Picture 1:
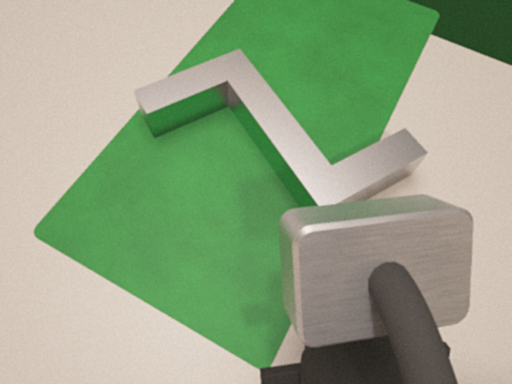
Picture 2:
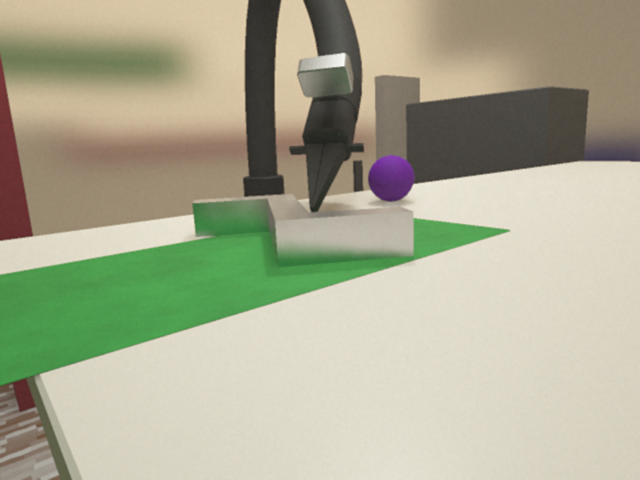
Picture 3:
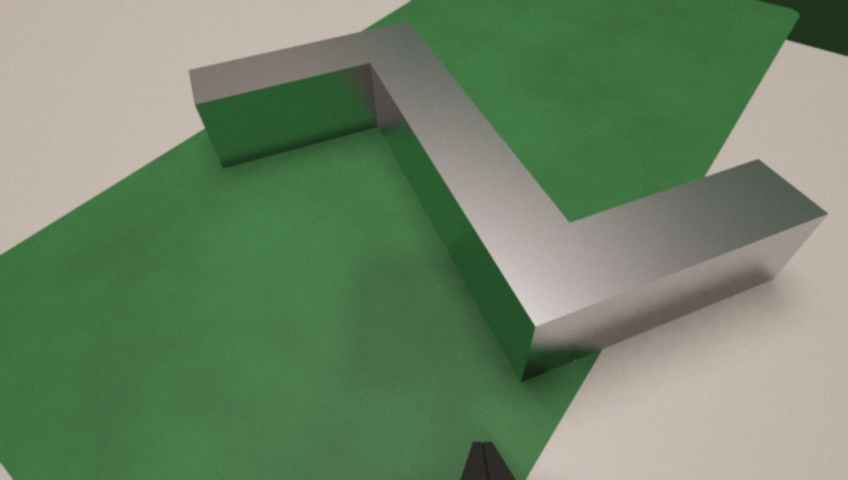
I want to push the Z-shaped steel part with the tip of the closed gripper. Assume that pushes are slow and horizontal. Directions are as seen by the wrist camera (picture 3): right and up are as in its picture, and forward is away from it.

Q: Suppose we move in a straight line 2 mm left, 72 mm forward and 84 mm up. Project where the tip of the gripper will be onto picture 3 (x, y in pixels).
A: [457, 176]

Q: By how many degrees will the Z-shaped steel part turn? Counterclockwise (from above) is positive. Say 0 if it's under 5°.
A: 10

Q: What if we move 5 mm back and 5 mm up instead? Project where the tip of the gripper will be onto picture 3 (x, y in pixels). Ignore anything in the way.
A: [484, 449]

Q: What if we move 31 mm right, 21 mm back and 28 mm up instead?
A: [633, 377]
